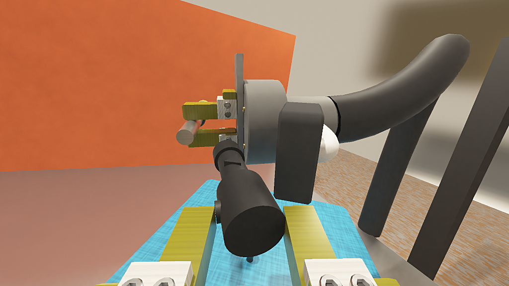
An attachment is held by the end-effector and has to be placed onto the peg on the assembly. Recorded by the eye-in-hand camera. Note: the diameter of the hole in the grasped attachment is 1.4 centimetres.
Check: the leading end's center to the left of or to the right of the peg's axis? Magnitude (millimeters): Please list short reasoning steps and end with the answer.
Leading end at (226, 152), peg at (184, 137)
Gap along the axis ≈ 3.5 mm
Pushed straight on, it lands at (226, 150)
Its miss has a component of 43.9 px right
Scale that way ≈ 1.31 px/mm
Offset = 43.9 / 1.31 = 33.5 mm
Answer: right, 33.5 mm
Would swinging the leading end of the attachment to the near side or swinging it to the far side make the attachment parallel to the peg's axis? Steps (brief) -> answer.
Leading end at (226, 152)
50 mm back along its center line: (240, 188)
If it were straight, that would be at (225, 191)
The difference has a component of 5.0 px to the near side
At about 1.56 px/mm, that's 5.0 / 1.56 = 3.2 mm
Its rear end leans asin(3.2 / 50) = 4° that way, so its leading end points to the far side
Answer: near side
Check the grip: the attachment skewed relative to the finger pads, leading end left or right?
left
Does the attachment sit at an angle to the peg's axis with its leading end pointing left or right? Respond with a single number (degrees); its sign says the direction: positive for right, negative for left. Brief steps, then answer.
Leading end at (226, 152)
50 mm back along its center line: (240, 188)
If it were straight, that would be at (225, 191)
The difference has a component of 12.9 px right
At about 1.78 px/mm, that's 12.9 / 1.78 = 7.2 mm
Its rear end leans asin(7.2 / 50) = 8° that way, so its leading end points left
Answer: -8
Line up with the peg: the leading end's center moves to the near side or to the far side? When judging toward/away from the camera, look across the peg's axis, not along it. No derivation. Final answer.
near side
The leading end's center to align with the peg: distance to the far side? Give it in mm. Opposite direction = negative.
-1.7
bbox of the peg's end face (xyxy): [176, 129, 193, 145]
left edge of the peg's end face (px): (176, 135)
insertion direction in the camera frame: [-0.13, -0.38, 0.92]
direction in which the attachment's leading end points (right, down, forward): [-0.28, -0.35, 0.89]
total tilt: 9 degrees
